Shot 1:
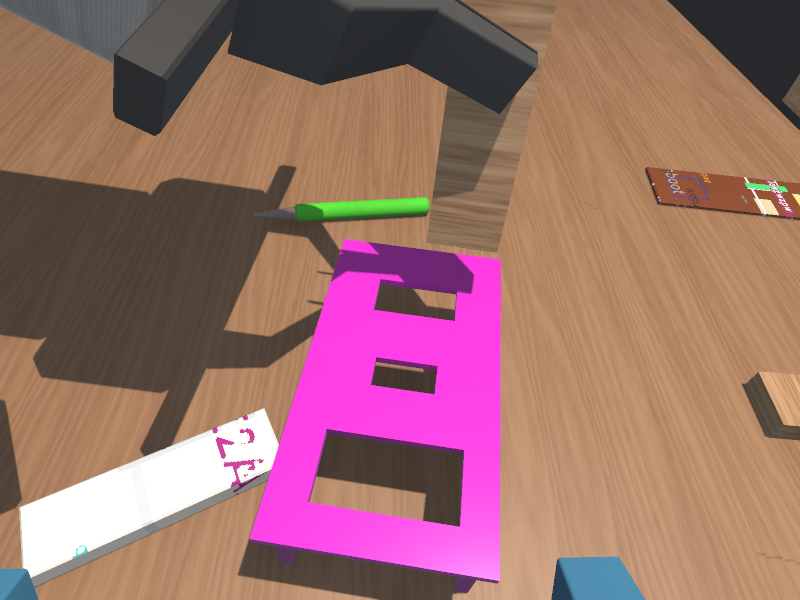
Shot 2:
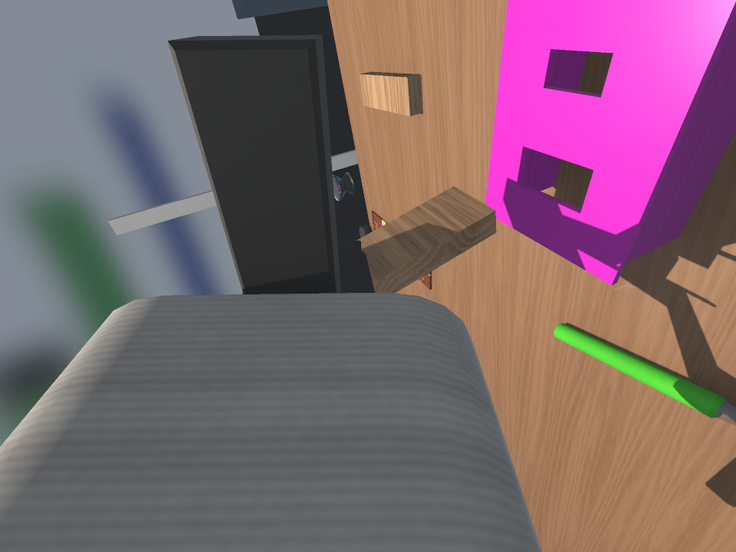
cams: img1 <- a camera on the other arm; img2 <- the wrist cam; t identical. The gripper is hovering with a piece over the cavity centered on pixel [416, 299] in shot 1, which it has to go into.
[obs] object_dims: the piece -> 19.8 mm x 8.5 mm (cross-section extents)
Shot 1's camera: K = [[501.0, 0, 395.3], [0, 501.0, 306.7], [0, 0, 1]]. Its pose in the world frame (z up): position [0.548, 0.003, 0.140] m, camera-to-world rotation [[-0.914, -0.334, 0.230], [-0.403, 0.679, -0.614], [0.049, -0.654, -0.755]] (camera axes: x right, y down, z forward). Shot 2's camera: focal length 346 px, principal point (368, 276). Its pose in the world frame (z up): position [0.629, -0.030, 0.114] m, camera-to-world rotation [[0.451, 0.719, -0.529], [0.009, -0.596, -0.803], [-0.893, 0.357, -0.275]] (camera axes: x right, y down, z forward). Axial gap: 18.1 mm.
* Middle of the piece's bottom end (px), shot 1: (462, 240)
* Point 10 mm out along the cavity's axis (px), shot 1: (419, 276)
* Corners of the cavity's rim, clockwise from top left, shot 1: (380, 279), (457, 289), (454, 321), (373, 309)
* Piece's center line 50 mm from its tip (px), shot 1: (498, 46)
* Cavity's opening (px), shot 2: (550, 178)
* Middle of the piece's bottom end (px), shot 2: (474, 208)
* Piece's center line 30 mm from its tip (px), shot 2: (395, 254)
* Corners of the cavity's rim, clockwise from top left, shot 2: (522, 146), (593, 170), (580, 213), (516, 184)
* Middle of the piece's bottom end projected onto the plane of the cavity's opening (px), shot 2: (518, 191)
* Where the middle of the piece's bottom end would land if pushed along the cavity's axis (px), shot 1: (453, 284)

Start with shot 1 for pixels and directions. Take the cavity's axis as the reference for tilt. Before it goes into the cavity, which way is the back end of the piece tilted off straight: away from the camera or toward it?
The back end is tilted 11.1° away from the camera.

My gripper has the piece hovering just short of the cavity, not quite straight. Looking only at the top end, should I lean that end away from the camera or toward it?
Toward the camera.

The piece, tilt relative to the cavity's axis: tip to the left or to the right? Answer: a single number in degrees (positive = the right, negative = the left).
0.0

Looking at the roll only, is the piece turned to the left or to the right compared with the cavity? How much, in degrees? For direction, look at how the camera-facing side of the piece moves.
Left, 1.1°

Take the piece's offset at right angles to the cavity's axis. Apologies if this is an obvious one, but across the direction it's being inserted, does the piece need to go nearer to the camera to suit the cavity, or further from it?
nearer

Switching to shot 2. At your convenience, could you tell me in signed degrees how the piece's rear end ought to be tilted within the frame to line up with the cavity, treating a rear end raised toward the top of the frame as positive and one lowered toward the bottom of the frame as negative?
+8.8°

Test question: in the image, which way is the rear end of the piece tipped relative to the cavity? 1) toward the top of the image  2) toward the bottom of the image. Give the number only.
2
